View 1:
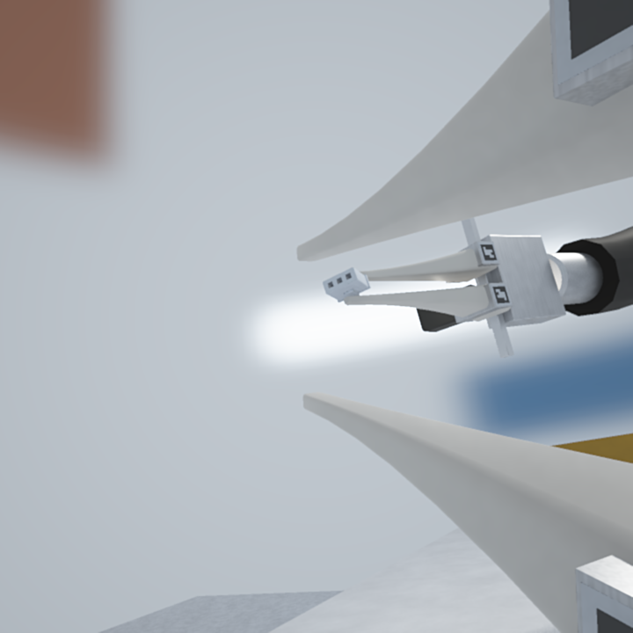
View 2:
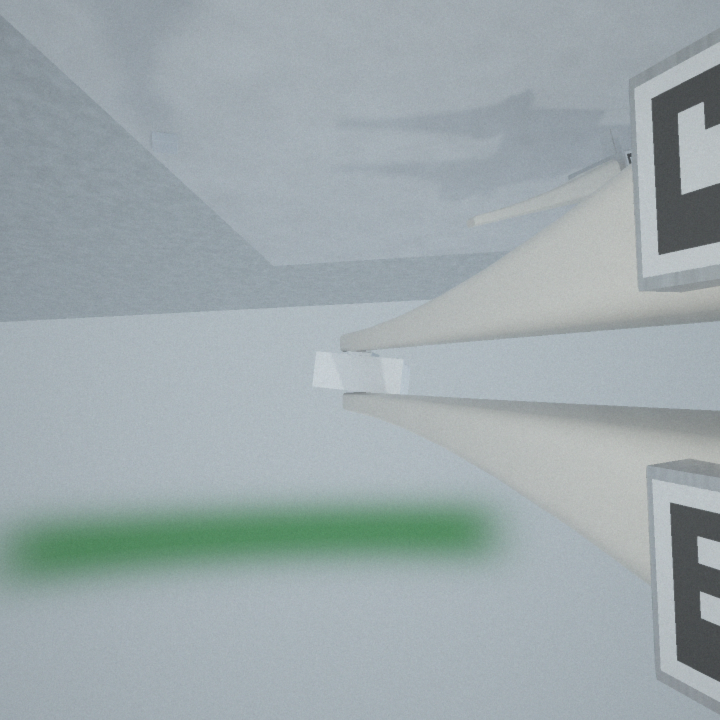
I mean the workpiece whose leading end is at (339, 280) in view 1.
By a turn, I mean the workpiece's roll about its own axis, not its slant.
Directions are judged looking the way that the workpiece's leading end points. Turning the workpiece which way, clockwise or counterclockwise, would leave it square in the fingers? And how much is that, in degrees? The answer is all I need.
8° counterclockwise
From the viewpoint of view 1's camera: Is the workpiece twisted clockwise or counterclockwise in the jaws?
Counterclockwise
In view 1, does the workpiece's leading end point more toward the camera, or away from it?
Toward
